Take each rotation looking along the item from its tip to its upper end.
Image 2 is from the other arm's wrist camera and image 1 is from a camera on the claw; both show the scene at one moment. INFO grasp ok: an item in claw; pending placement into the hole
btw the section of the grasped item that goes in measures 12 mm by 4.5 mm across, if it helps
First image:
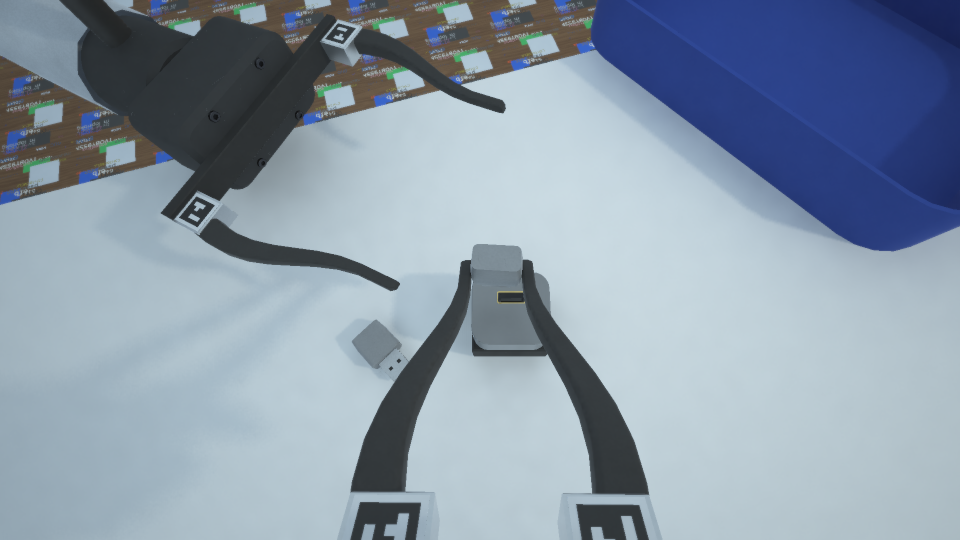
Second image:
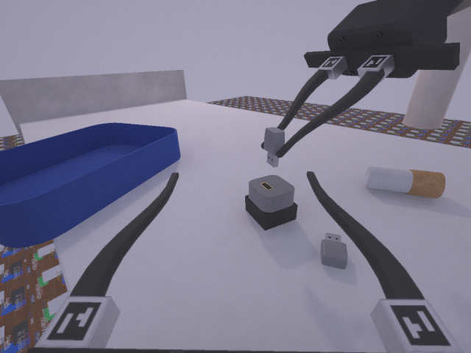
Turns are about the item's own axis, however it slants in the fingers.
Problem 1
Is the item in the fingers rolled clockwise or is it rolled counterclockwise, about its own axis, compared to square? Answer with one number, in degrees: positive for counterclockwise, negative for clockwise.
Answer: 3.9
